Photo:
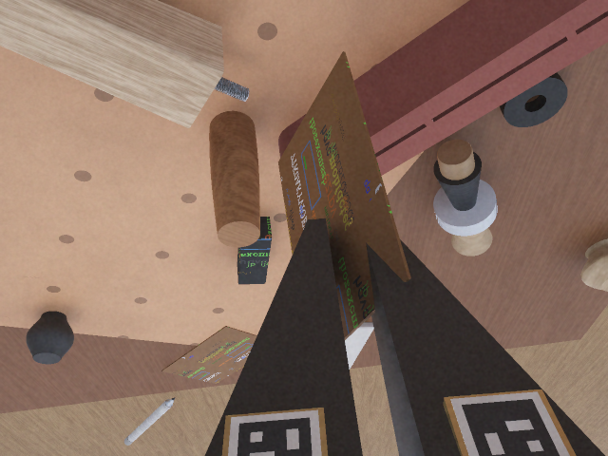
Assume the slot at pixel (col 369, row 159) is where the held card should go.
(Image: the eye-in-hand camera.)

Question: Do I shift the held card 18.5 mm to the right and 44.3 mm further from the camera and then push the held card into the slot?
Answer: No. Tilt the held card's tail end 2° nearer to the camera, pivoting on its tip. Turn it 27° clockwise, as seen from its tail end. Then make that move, and slide it straight in.

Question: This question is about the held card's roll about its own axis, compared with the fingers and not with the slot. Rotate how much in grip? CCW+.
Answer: +28°

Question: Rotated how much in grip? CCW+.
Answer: -28°

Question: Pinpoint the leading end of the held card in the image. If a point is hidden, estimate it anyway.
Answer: [308, 111]

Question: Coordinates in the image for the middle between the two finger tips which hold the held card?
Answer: [342, 234]

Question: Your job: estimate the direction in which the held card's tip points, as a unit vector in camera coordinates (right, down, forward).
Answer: [-0.14, -0.80, 0.58]

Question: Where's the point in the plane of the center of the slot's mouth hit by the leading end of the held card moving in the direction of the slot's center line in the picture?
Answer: [304, 90]

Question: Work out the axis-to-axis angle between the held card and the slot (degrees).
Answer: 2°
